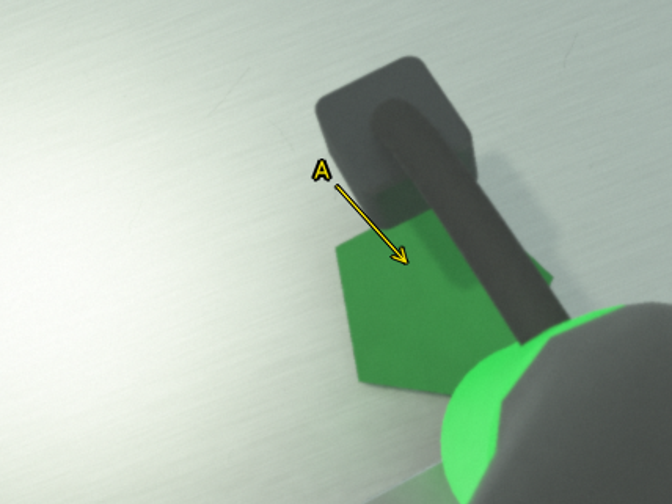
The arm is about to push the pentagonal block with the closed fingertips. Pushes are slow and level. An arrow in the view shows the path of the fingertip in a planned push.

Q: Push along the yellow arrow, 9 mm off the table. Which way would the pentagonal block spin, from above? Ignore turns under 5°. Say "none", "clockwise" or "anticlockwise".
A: none
